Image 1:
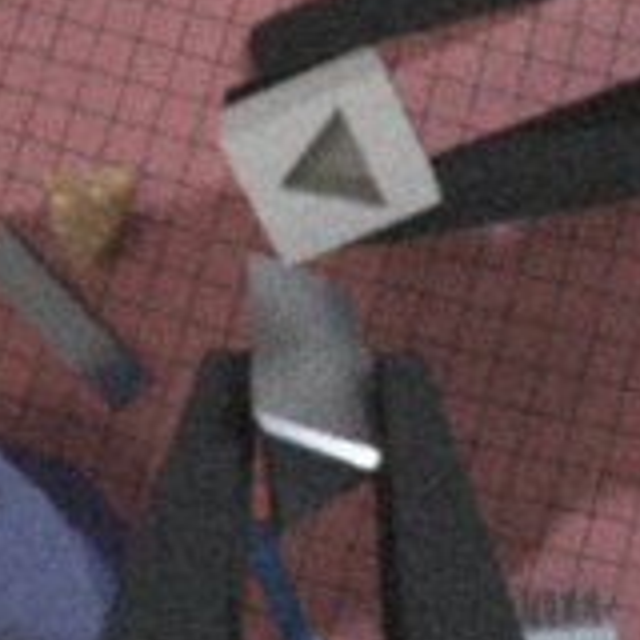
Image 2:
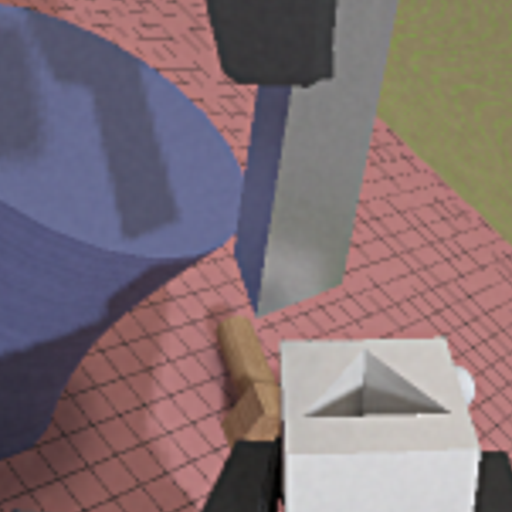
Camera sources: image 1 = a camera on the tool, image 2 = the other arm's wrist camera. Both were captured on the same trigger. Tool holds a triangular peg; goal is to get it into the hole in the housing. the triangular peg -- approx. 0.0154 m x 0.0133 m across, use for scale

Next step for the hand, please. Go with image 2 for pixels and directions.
Swing the triangular peg's back end 8° left and 4° to the far side, pivoting on its tip. Twist it 42° clockwise, as seen from its back end. Shift the triangular peg 12.5 mm right and 12.1 mm to the near side. Then guide it straight in.
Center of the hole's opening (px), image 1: (331, 172)
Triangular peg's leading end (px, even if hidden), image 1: (286, 294)
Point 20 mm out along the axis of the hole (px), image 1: (340, 231)
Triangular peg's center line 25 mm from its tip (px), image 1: (294, 360)
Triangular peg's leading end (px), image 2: (276, 291)
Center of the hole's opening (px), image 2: (372, 391)
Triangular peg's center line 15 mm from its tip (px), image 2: (292, 190)
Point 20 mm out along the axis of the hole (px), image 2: (379, 247)
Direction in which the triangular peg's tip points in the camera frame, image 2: [-0.18, 0.91, 0.37]
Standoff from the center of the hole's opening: 7.4 mm
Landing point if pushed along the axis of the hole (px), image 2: (276, 339)
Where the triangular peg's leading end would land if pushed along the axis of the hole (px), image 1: (284, 271)
